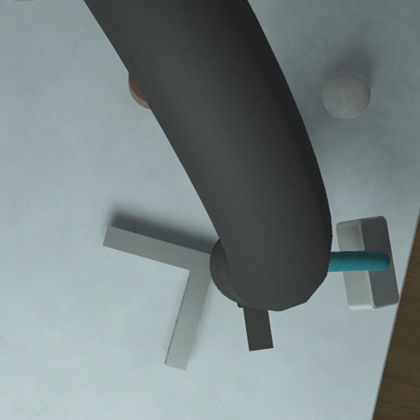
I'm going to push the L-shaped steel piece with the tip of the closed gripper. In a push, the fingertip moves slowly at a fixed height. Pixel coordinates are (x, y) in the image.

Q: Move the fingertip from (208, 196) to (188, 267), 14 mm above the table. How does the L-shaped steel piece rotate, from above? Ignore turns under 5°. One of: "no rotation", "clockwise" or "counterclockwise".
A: clockwise
